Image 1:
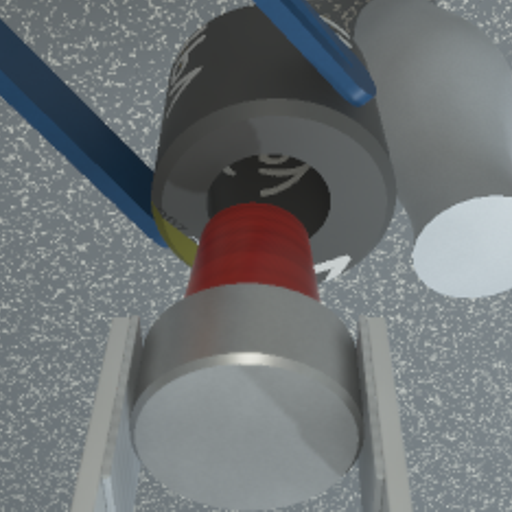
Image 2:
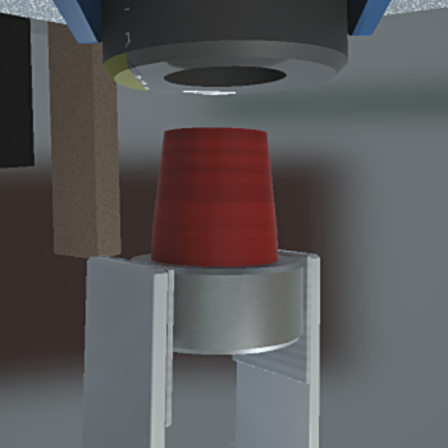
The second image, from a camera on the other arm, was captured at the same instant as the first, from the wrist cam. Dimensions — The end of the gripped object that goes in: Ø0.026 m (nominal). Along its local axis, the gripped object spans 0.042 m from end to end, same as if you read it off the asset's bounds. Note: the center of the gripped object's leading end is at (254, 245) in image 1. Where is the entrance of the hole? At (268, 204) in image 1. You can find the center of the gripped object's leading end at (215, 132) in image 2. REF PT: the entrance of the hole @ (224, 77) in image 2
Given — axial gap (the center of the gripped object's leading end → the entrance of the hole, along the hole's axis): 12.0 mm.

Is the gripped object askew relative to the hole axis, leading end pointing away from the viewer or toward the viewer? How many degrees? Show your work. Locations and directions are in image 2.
Leading end at (215, 132)
30 mm back along its center line: (214, 276)
If it were straight, that would be at (218, 276)
The difference has a component of 0.6 px toward the viewer
At about 0.75 px/mm, that's 0.6 / 0.75 = 0.8 mm
Its tail end leans asin(0.8 / 30) = 2° that way, so its leading end points away from the viewer
=> away, 2°
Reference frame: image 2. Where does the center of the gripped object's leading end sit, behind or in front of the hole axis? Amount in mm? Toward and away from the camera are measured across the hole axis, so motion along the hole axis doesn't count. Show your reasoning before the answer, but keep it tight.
Image 2: leading end at (215, 132), hole at (224, 77)
Image 1: leading end at (254, 245), hole at (268, 204)
Let g be the gap along the axis, d the offset away from image 2's camera, and s the offset to the right in image 2
s ≈ -2.3 mm
In image 2 it looks 11.5 mm out along the axis: 0.99 g + 0.17 d = 11.5
In image 1 it looks -3.0 mm across the axis (right is positive): 0.65 d + 0.76 s = -3.0
Solving: g = 11.9 mm, d = -1.9 mm
=> in front, 1.9 mm
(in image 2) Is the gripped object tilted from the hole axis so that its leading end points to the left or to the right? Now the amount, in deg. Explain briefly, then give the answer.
Leading end at (215, 132)
30 mm back along its center line: (214, 276)
If it were straight, that would be at (218, 276)
The difference has a component of 4.2 px to the left
At about 4.8 px/mm, that's 4.2 / 4.8 = 0.9 mm
Its tail end leans asin(0.9 / 30) = 2° that way, so its leading end points to the right
=> right, 2°
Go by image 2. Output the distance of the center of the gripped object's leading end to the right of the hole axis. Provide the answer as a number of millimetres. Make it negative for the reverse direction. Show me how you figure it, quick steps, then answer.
Leading end at (215, 132), hole at (224, 77)
Gap along the axis ≈ 12.0 mm
Pushed straight in, it lands at (214, 76)
Its miss has a component of 10.6 px to the left
Scale that way ≈ 4.68 px/mm
Offset = 10.6 / 4.68 = 2.3 mm
=> -2.3
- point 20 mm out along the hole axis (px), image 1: (271, 275)
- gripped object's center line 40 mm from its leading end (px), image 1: (246, 432)
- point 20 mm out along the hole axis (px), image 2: (226, 170)
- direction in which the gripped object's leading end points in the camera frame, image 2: [0.01, -1.00, 0.07]
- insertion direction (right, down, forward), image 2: [-0.02, -1.00, 0.04]
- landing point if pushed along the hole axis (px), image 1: (254, 204)
